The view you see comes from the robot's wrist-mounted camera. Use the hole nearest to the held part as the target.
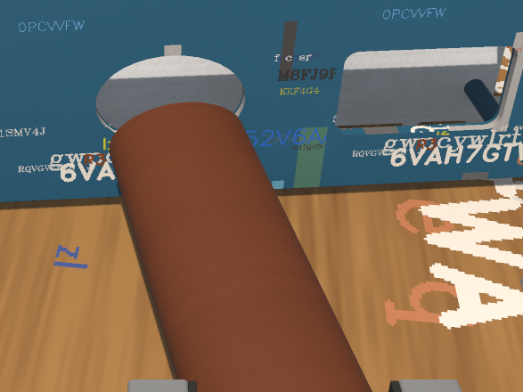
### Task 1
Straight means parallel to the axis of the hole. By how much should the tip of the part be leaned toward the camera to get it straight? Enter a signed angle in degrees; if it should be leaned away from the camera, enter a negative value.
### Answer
-3°
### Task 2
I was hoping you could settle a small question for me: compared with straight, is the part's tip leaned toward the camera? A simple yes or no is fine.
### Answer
Yes
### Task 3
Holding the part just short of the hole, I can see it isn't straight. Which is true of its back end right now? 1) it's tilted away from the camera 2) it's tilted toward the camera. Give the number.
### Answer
1
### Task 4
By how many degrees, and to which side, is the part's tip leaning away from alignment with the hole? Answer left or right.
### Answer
6 degrees, left
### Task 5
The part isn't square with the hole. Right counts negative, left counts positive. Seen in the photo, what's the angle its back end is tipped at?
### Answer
-6°
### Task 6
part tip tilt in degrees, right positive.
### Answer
-6
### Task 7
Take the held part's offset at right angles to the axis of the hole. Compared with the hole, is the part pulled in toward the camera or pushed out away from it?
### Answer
Pushed out
